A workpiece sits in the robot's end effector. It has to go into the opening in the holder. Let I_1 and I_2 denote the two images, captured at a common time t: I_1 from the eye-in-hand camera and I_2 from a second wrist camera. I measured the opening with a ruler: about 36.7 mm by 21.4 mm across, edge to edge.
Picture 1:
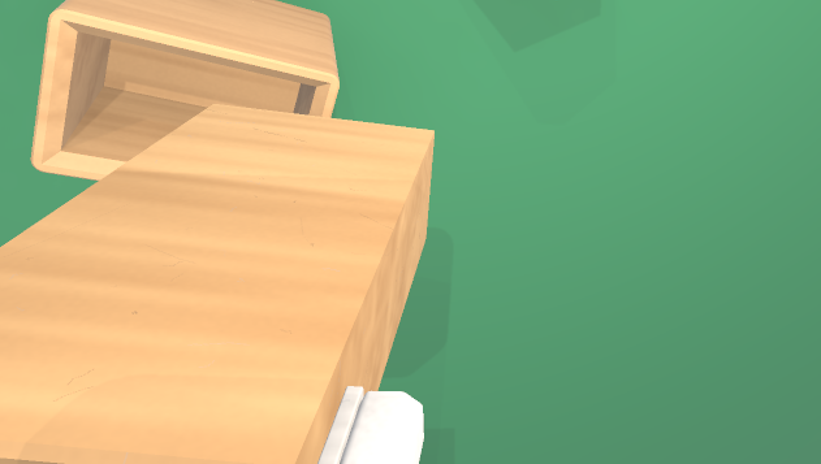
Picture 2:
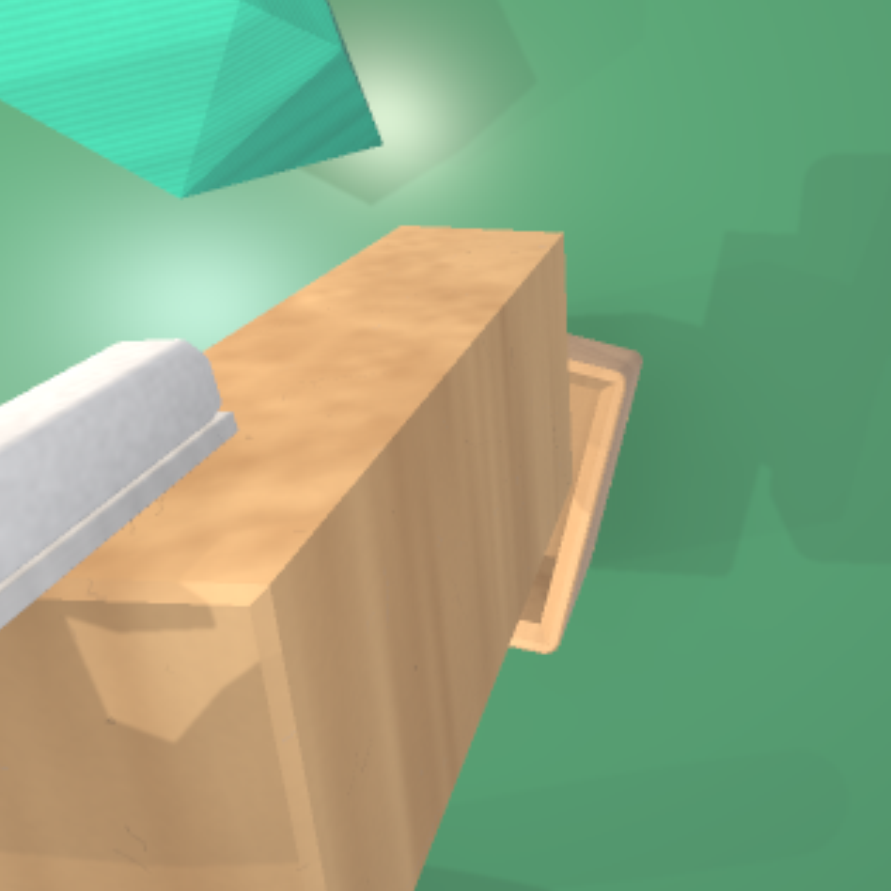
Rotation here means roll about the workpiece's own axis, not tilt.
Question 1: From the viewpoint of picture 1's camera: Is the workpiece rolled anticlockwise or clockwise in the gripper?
Clockwise

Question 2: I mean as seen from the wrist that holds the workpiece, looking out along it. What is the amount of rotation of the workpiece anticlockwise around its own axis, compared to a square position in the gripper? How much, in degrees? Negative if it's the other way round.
-6

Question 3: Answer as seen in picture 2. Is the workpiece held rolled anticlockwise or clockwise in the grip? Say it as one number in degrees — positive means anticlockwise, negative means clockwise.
-6
